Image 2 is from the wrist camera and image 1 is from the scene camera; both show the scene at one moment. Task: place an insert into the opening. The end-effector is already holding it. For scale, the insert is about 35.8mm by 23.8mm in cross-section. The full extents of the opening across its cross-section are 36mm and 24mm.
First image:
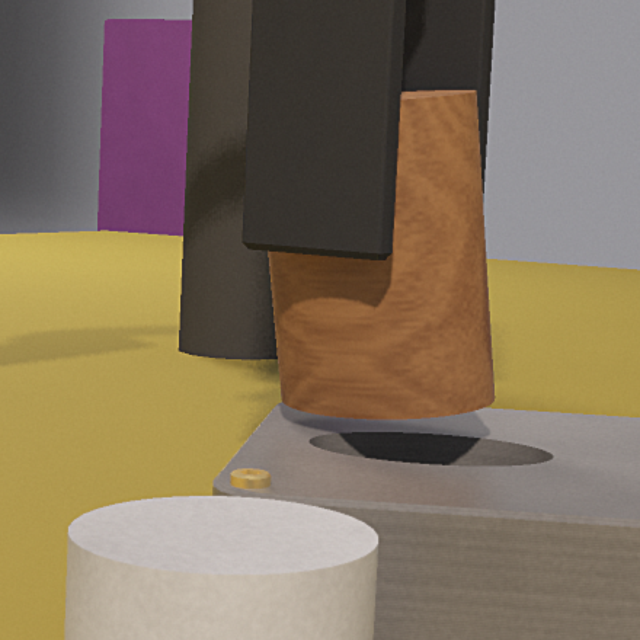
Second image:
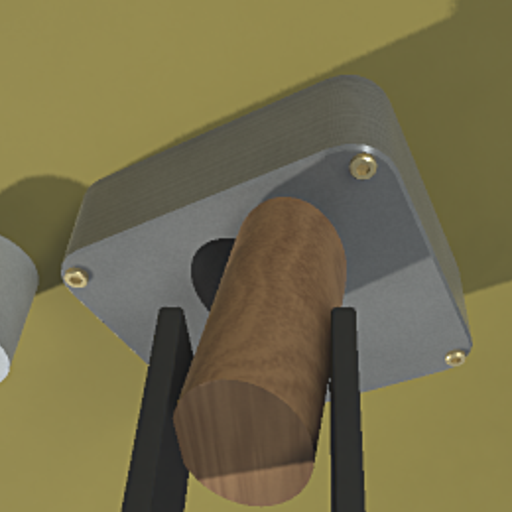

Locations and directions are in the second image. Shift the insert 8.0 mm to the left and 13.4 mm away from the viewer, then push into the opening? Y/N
No. Tilt the insert's rear end 9° to the right and 3° away from the viewer, pivoting on its leading end. Twist it 25° anticlockwise, as seen from its rear end. Then make that move, and slide it straight in.
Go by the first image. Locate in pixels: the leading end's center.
(385, 397)
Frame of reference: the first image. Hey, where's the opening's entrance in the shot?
(430, 448)
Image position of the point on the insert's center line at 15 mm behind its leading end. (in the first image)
(378, 303)
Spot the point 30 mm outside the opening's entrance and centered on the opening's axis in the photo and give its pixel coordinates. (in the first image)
(442, 244)
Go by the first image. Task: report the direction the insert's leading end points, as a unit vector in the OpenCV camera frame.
[0.08, 0.98, 0.19]
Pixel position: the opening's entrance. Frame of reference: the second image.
(252, 295)
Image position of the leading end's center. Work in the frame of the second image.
(290, 269)
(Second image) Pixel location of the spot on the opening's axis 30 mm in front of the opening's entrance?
(244, 402)
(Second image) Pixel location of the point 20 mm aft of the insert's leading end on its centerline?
(273, 336)
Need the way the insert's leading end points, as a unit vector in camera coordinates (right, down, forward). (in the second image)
[0.14, -0.74, 0.65]
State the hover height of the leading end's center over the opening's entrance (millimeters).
4.9 mm
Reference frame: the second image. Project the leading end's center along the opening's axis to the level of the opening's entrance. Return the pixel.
(290, 253)
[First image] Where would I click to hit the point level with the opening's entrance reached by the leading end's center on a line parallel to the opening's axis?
(384, 428)
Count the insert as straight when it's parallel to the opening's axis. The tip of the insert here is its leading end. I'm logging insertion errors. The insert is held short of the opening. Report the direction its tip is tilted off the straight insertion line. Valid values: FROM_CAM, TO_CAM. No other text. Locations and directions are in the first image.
FROM_CAM
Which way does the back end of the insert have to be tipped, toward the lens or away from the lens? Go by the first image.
Away from the lens
